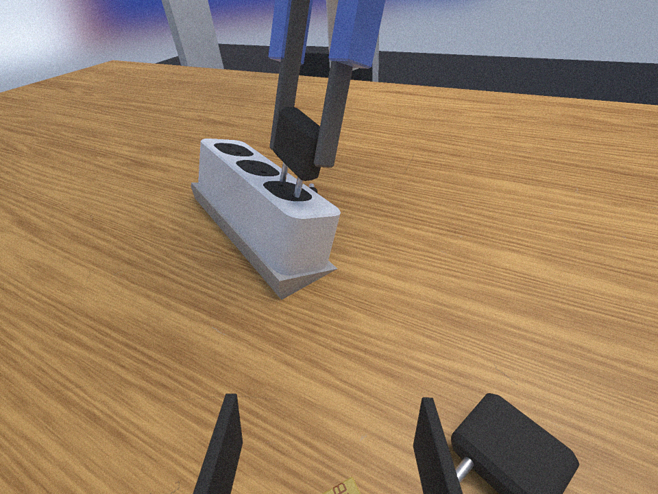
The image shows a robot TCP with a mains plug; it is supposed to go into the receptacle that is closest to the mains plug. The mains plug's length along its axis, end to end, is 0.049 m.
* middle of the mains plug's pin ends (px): (289, 188)
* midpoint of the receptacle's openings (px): (287, 190)
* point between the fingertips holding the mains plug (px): (299, 158)
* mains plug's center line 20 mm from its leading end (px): (295, 162)
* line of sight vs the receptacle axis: 70°
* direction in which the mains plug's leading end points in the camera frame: [-0.25, 0.76, 0.60]
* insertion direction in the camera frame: [-0.22, 0.86, 0.46]
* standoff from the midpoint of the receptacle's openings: 3.4 mm
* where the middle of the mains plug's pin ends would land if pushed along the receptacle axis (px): (288, 193)

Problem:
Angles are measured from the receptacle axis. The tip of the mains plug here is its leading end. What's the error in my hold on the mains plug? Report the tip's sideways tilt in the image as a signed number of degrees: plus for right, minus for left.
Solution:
-2°

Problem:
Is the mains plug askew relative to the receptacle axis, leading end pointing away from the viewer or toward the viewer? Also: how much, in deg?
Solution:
10° away

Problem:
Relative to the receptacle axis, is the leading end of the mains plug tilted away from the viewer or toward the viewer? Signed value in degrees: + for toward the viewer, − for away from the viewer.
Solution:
-10

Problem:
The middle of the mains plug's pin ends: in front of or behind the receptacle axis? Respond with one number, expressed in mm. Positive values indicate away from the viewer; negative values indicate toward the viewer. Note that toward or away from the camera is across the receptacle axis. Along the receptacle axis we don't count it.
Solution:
-5.1

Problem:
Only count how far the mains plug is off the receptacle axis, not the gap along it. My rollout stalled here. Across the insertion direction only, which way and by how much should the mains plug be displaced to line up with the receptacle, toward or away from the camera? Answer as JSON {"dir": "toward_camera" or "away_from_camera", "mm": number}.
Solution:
{"dir": "away_from_camera", "mm": 5.1}
